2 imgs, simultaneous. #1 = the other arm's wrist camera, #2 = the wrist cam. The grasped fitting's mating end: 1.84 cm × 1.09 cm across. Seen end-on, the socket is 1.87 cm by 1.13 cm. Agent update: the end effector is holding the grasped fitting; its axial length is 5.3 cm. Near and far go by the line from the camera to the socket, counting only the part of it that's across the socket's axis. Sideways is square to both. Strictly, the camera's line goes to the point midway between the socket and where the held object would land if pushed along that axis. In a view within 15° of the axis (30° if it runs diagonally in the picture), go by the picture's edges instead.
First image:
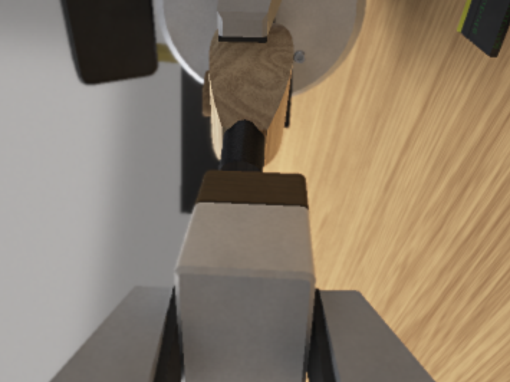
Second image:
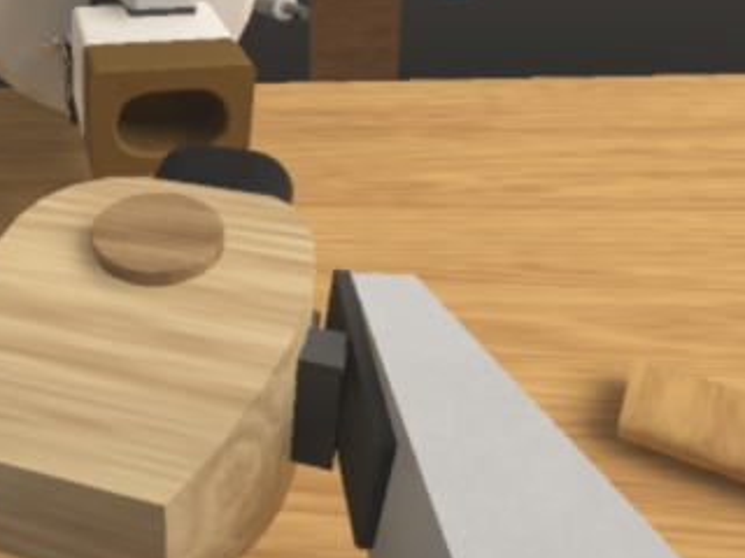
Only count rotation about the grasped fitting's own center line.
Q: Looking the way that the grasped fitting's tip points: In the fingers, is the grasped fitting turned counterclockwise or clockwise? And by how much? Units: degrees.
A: 3 deg counterclockwise
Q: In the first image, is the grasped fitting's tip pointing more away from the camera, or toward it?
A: toward
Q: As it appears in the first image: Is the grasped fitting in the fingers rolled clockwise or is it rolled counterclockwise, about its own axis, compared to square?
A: clockwise
